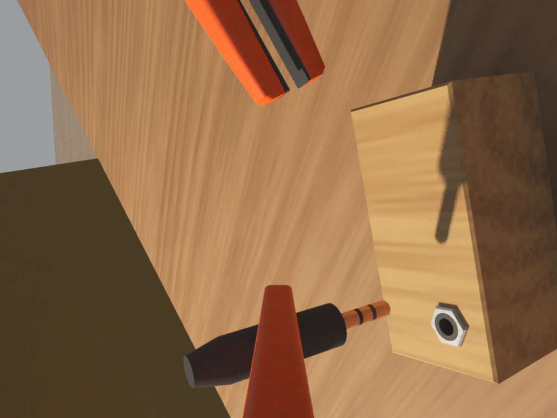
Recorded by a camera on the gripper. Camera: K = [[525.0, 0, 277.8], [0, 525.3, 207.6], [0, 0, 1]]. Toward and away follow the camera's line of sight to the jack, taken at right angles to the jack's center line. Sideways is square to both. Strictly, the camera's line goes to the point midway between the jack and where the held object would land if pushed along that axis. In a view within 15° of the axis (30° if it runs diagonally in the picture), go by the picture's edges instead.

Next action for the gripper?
Tilt the grasped plug's tail end 4° toward the bottom of the picture and 4° nearer to the camera, pivoting on its tip. Move the grasped plug 9.0 mm toward the bottom of the picture and 2.3 mm nearer to the camera. Then slide it straight in.
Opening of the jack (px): (446, 326)
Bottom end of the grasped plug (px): (386, 307)
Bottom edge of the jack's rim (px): (450, 335)
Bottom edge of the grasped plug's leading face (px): (389, 312)
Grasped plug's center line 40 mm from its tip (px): (219, 362)
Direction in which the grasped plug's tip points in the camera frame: [0.88, -0.18, 0.44]
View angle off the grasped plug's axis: 56°
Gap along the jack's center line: 11.0 mm
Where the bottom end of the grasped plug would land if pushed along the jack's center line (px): (421, 293)
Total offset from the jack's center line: 9.3 mm
